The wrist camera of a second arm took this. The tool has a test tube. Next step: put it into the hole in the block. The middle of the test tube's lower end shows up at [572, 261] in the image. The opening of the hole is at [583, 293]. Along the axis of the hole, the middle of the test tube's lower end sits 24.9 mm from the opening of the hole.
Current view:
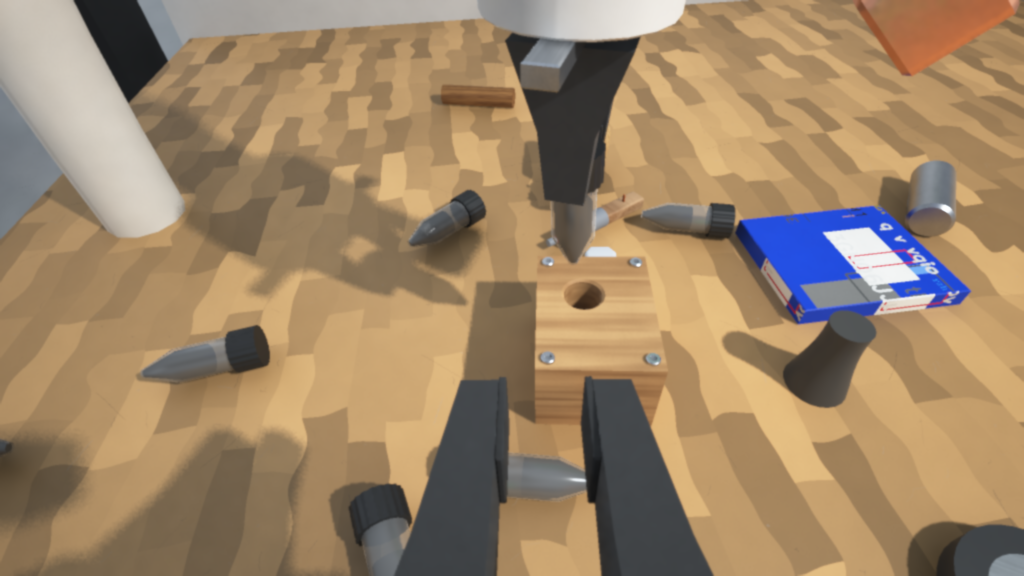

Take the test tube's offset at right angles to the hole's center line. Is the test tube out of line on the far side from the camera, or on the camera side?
On the camera side, 4.9 mm.
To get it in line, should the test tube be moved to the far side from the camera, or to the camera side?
To the far side from the camera, 4.9 mm.
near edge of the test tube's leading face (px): [572, 264]
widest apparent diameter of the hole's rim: 39 px
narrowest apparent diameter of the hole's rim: 27 px
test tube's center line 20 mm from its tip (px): [573, 226]
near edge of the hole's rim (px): [582, 307]
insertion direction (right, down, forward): [0.02, 0.70, 0.71]
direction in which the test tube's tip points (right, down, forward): [0.07, 0.67, 0.74]
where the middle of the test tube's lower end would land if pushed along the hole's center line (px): [570, 300]
